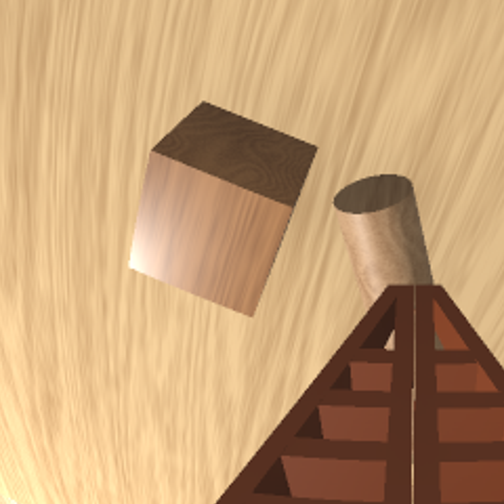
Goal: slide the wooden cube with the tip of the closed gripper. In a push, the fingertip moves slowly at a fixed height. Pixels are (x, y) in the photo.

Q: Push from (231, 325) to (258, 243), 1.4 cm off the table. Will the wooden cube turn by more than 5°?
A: Yes
